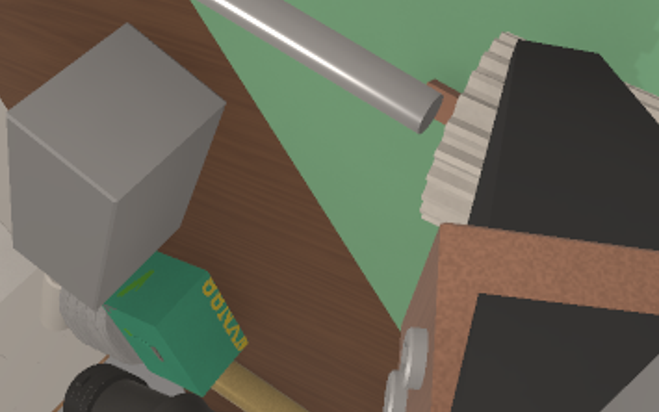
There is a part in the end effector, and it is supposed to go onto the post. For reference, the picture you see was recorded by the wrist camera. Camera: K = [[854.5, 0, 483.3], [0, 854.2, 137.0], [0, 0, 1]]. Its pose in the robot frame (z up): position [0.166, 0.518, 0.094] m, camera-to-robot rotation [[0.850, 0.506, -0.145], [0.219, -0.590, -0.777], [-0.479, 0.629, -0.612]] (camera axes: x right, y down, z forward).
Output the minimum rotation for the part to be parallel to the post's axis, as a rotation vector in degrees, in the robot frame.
[0, -5, -4]
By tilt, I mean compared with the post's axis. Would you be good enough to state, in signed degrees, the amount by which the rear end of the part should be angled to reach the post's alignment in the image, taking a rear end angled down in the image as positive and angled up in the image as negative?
+7°
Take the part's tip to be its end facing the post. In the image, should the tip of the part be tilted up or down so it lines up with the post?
up
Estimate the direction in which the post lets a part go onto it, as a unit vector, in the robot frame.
[-1.00, 0.00, 0.00]
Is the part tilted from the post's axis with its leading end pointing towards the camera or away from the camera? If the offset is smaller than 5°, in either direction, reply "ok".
ok
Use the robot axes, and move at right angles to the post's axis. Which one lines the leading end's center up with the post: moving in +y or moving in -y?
-y
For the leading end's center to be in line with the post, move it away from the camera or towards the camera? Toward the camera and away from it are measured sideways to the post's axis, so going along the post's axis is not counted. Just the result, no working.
away
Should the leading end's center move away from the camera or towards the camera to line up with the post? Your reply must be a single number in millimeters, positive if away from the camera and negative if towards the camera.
+4.0
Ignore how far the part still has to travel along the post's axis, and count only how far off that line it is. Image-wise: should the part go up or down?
Down
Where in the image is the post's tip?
(430, 114)
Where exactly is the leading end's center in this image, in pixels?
(466, 126)
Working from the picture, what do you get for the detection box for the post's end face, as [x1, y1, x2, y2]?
[418, 94, 443, 134]
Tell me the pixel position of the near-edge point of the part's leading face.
(451, 116)
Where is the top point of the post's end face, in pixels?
(442, 94)
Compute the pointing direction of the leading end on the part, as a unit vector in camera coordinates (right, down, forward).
[-0.90, -0.41, 0.14]
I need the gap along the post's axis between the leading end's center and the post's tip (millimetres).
5.7
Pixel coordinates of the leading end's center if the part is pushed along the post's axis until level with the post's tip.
(429, 104)
